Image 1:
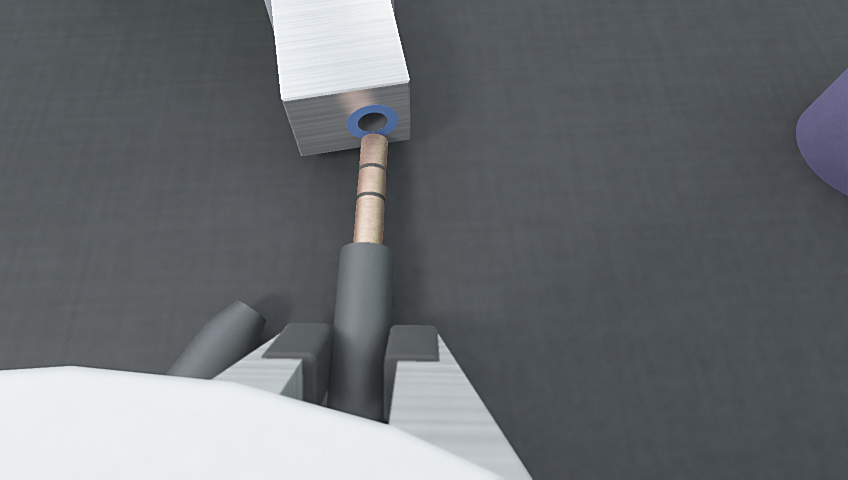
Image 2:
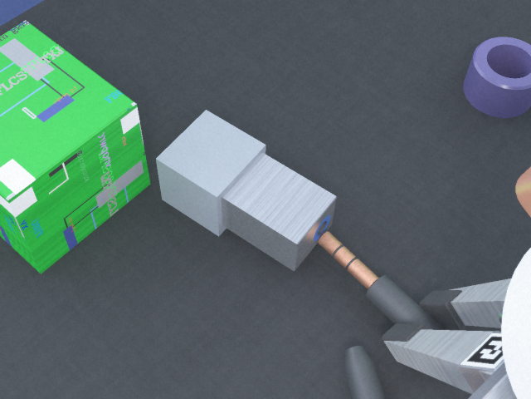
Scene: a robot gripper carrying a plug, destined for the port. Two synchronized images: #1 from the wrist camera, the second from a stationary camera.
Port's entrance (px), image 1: [372, 122]
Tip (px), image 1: [374, 138]
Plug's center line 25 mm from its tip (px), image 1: [368, 232]
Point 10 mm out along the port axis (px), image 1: [379, 157]
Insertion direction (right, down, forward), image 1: [-0.19, -0.88, 0.43]
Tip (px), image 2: [322, 235]
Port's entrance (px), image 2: [321, 228]
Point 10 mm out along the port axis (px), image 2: [343, 241]
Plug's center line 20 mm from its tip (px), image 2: [357, 268]
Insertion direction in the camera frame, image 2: [-0.81, -0.50, 0.31]
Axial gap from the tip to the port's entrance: 0.06 cm
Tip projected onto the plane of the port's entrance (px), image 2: [320, 235]
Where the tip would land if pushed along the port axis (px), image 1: [374, 136]
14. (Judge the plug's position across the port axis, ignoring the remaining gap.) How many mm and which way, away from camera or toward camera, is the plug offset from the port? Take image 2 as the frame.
4.7 mm away from the camera.
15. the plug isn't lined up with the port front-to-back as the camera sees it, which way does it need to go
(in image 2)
forward, toward the camera
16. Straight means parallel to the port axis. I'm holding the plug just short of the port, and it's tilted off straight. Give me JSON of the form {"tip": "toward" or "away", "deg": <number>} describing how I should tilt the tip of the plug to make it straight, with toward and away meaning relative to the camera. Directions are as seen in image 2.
{"tip": "toward", "deg": 6}
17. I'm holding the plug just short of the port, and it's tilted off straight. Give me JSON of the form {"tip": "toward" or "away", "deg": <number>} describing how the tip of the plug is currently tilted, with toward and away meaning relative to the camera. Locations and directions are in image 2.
{"tip": "away", "deg": 6}
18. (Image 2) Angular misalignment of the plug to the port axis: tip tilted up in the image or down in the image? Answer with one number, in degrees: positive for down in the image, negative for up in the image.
-11
